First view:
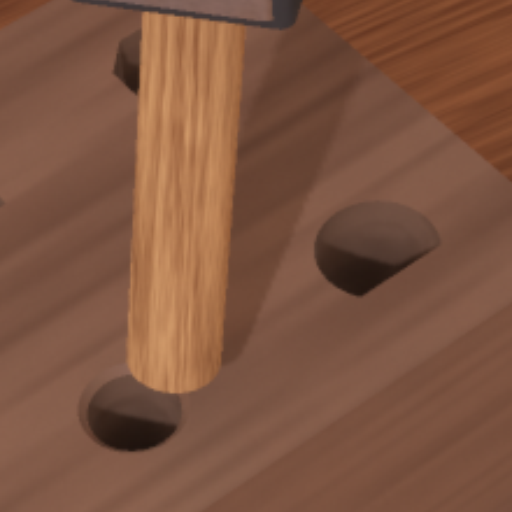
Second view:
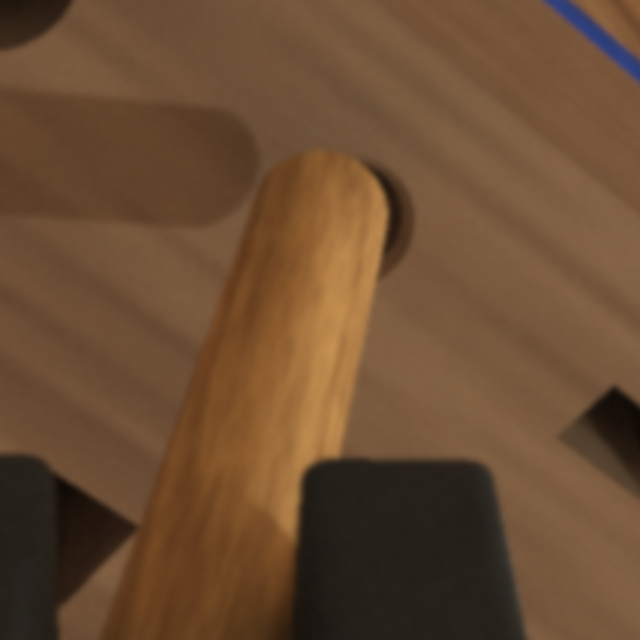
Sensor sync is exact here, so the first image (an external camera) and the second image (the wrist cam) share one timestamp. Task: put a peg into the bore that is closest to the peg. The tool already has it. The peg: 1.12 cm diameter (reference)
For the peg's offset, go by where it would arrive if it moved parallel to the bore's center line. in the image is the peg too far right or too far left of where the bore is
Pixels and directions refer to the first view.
too far right
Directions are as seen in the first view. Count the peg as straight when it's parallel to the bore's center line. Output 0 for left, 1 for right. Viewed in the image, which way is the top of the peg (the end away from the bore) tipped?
1
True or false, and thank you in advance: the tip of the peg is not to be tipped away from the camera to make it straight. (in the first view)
False
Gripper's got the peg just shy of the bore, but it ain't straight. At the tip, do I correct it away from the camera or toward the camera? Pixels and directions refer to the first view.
Away
